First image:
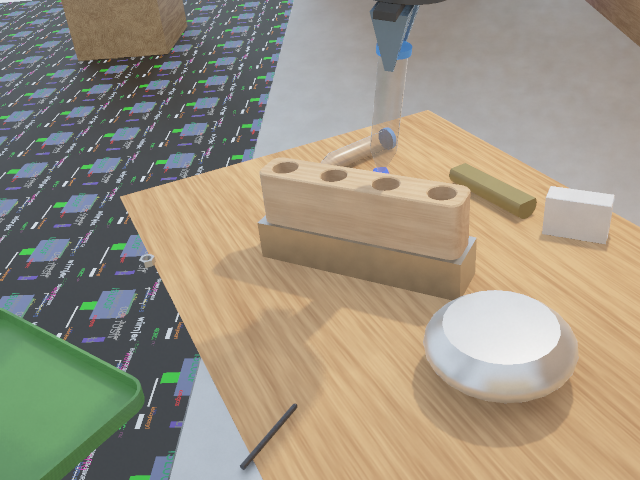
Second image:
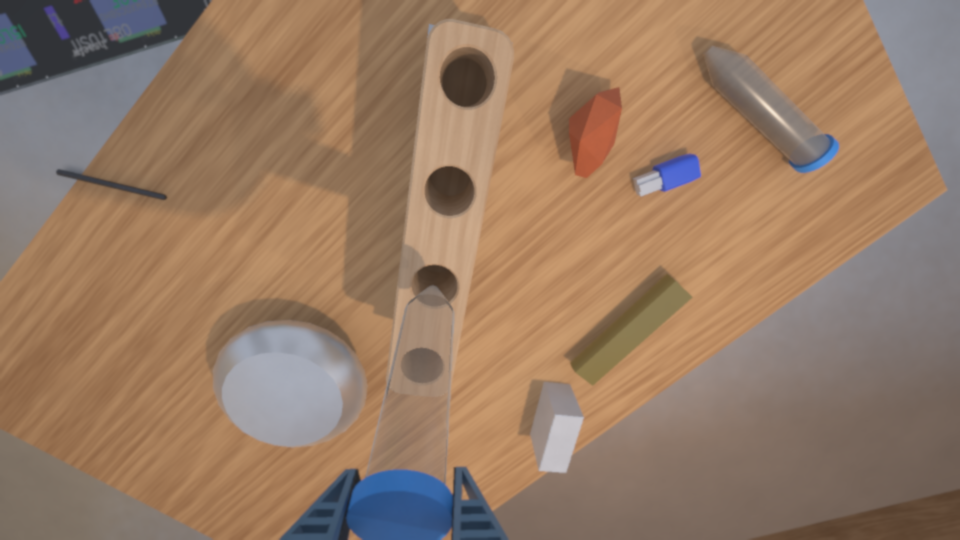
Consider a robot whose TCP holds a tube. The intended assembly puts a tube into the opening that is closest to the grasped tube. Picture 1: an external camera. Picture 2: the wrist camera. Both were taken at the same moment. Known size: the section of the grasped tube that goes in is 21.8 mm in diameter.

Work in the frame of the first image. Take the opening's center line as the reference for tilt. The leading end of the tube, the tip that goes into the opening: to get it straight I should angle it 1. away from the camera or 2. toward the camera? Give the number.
2

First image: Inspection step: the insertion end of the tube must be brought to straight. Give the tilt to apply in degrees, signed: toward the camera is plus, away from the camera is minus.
4°

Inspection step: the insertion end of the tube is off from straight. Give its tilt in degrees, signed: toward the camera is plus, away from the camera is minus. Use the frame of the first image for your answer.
-4°

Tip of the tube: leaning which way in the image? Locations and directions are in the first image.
Left

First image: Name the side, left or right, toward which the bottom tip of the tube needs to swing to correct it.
right

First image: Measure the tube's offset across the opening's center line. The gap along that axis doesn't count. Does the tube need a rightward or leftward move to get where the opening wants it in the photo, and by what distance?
Rightward, 3 mm
